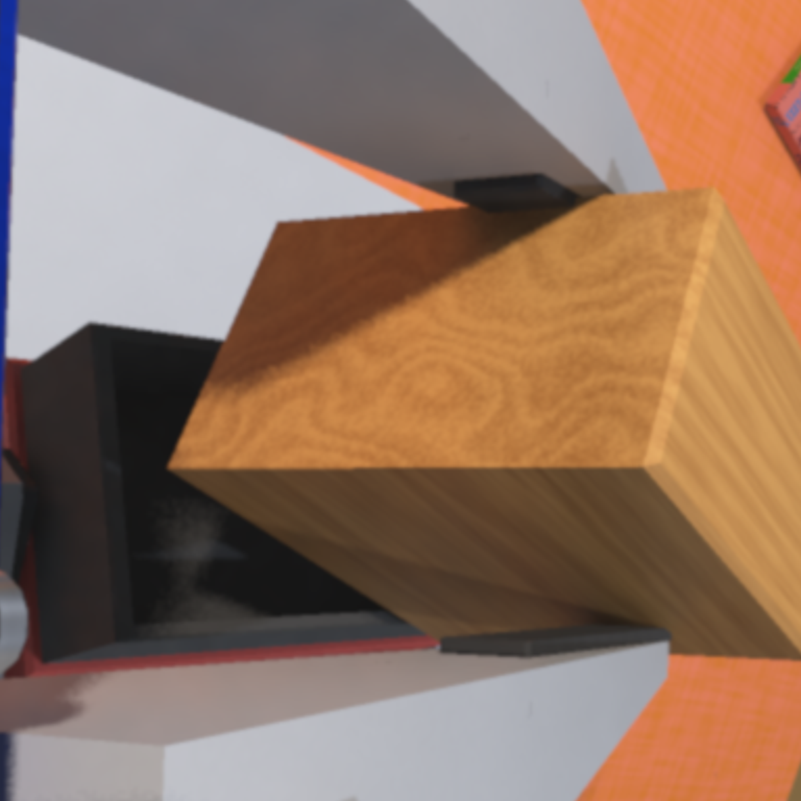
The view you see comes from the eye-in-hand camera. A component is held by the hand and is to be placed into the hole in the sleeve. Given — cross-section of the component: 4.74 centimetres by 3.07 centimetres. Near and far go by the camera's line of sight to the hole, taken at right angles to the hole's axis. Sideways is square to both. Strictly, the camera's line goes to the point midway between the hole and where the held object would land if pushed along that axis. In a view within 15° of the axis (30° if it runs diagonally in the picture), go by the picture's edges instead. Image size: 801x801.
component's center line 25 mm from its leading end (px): (542, 452)
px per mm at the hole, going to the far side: 7.2
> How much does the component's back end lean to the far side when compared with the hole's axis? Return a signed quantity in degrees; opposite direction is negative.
14
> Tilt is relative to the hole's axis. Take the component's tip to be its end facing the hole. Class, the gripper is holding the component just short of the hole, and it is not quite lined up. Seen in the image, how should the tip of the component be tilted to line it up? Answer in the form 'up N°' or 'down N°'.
down 17°
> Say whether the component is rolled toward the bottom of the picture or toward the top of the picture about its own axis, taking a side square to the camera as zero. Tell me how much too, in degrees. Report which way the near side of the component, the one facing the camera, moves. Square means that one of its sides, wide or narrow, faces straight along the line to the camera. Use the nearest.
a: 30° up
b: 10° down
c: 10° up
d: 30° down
a
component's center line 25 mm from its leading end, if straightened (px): (487, 403)
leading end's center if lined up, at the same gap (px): (373, 472)
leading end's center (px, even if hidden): (361, 453)
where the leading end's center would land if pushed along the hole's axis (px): (321, 469)
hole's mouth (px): (333, 487)
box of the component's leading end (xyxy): [171, 234, 493, 634]
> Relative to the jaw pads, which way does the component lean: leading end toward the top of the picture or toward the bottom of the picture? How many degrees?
0°
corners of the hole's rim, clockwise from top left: (110, 338), (483, 385), (508, 604), (133, 624)
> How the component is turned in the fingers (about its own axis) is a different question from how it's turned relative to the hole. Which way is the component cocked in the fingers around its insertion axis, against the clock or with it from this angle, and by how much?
With the clock, 24°
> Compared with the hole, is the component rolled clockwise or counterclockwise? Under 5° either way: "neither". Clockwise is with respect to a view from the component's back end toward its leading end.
clockwise
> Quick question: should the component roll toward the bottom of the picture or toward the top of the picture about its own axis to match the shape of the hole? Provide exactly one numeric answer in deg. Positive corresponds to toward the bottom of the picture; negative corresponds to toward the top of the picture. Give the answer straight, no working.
24
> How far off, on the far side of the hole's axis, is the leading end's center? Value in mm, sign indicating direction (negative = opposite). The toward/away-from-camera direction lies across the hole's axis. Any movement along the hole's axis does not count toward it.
-0.4
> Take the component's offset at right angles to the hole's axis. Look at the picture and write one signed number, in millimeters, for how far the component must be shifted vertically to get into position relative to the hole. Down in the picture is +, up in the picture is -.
+2.6 mm
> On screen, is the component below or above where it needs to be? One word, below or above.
above
